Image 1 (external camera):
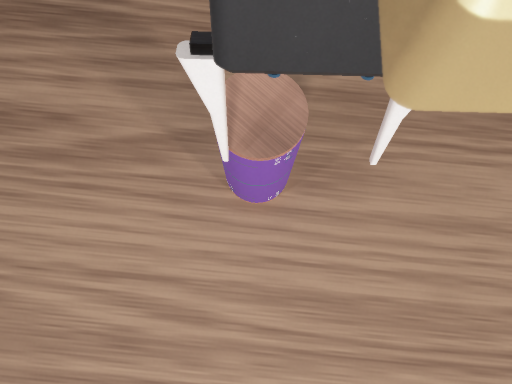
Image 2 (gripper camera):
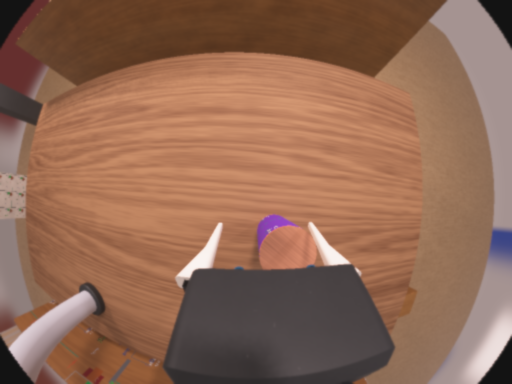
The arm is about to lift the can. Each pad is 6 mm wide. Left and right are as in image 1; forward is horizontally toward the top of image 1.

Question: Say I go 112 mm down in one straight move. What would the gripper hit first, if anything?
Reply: The can
